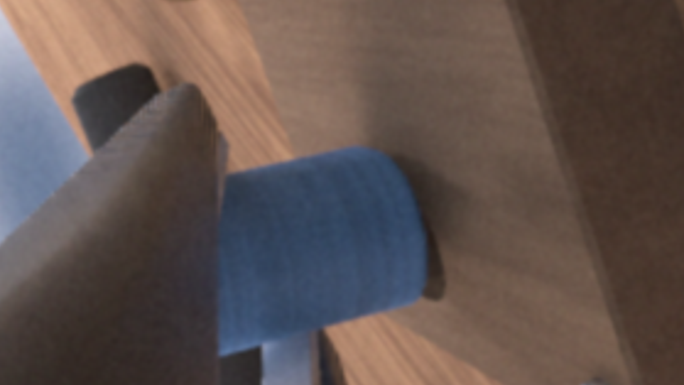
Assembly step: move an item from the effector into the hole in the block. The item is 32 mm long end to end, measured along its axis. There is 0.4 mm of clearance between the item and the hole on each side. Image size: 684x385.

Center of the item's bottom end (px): (385, 221)
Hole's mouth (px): (393, 225)
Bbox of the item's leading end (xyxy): [347, 150, 427, 296]
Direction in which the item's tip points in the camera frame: [0.93, -0.16, 0.34]
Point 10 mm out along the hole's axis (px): (311, 264)
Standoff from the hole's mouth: 3.0 mm
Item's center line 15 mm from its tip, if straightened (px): (253, 283)
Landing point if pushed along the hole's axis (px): (410, 209)
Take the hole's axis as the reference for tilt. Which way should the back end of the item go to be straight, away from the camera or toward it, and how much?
Away from the camera, 4 degrees.
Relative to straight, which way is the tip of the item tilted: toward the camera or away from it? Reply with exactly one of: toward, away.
away
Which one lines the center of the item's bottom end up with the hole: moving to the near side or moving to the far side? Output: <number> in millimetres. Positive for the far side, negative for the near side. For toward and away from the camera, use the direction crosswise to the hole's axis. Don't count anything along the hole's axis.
7.3
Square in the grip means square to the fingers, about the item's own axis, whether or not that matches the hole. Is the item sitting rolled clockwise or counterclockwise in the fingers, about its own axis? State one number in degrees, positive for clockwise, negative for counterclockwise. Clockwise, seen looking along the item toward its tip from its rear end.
-1
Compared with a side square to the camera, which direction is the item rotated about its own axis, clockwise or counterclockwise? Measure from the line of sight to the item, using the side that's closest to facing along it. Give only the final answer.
Clockwise
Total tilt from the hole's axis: 11°
